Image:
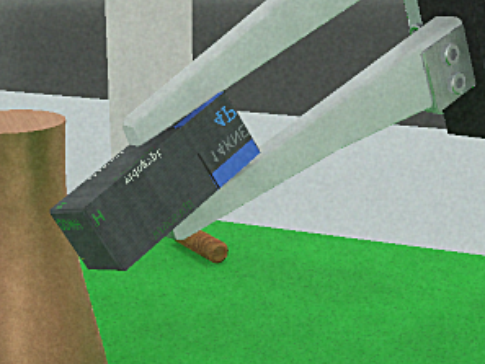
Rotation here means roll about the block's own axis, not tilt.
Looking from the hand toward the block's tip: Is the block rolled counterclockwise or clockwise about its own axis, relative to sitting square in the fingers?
Clockwise

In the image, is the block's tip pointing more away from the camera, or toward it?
Toward
